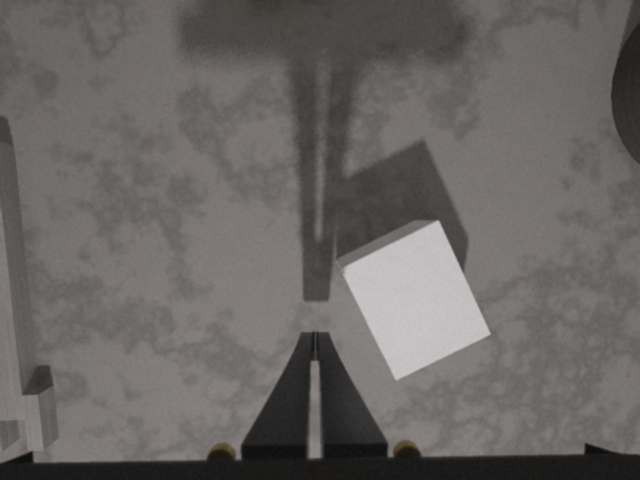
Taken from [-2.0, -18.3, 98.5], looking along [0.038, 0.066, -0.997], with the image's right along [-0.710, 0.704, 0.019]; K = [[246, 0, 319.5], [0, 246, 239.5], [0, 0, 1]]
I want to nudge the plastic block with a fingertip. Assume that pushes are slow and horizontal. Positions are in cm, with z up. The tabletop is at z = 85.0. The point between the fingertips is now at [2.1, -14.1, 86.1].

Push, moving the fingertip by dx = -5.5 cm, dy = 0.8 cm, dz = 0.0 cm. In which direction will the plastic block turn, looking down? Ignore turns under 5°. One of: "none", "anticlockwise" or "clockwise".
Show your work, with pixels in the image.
The push goes from [315, 336] to [403, 272].
In the image, it goes mostly right.
The center of mass is at [405, 293].
The push's line passes above the center of mass.
Pushing right, above the center of mass, turns it clockwise.
Answer: clockwise

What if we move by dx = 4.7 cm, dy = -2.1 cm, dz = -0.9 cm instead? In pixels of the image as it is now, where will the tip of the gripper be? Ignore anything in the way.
[228, 361]

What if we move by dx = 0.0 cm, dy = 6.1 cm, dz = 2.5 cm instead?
[414, 459]

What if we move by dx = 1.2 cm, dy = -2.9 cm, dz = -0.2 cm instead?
[260, 311]
